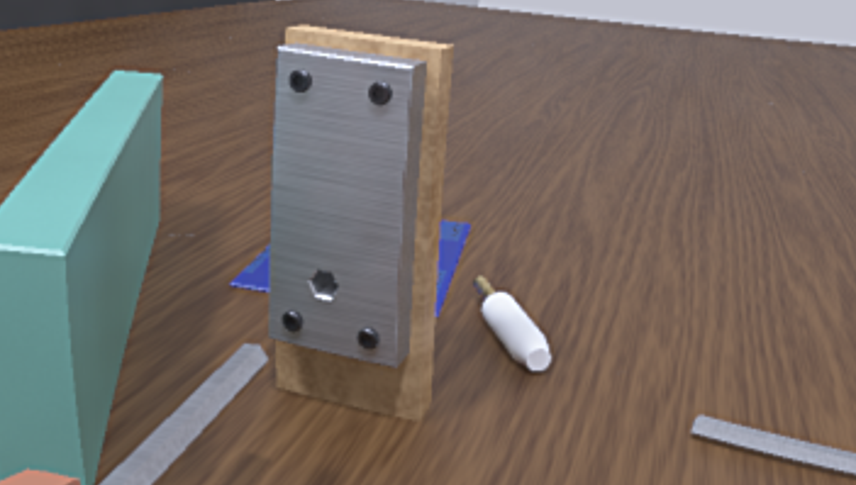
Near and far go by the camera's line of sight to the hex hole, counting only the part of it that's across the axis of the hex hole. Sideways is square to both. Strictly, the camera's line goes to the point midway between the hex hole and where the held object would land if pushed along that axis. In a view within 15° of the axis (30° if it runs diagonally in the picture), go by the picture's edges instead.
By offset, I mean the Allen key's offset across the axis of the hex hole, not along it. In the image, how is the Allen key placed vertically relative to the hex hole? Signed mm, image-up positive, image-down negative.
-2.2 mm
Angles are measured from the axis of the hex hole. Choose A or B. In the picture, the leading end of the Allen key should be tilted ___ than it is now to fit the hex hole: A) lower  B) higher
A
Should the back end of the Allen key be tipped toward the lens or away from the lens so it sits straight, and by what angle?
Away from the lens, 3°
